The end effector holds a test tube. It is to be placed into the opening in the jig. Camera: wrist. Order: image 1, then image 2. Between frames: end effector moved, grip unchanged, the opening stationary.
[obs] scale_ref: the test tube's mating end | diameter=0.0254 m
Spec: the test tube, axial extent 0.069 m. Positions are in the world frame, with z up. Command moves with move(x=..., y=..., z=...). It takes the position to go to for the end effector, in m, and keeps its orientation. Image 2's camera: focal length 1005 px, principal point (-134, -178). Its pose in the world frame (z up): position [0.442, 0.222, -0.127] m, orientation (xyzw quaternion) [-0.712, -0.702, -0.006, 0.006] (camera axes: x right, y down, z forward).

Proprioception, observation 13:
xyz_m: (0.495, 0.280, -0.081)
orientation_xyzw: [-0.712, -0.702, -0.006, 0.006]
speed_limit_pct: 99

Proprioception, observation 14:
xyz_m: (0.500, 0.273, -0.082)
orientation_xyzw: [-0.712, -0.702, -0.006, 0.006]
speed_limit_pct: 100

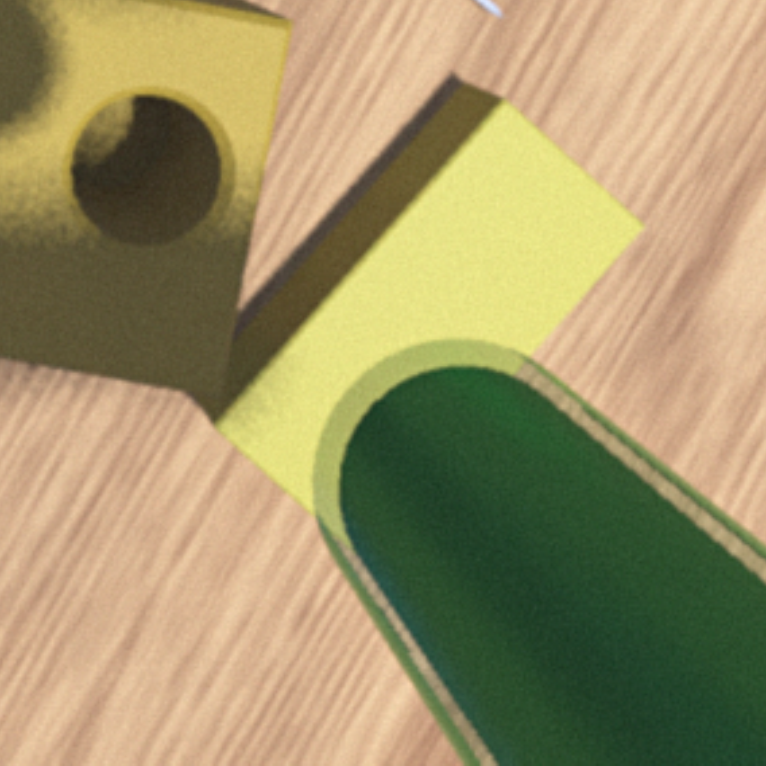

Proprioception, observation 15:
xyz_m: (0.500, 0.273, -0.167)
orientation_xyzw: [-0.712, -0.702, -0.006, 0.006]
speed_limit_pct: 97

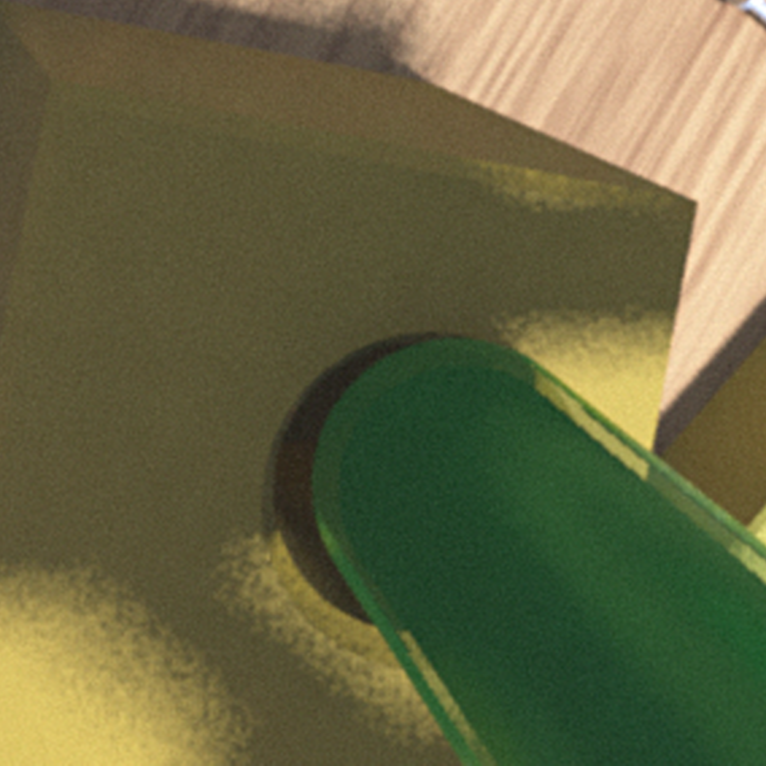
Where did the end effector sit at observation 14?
(0.500, 0.273, -0.082)
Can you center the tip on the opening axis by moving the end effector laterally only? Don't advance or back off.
move(x=0.504, y=0.273, z=-0.167)
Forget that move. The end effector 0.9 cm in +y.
move(x=0.500, y=0.282, z=-0.167)
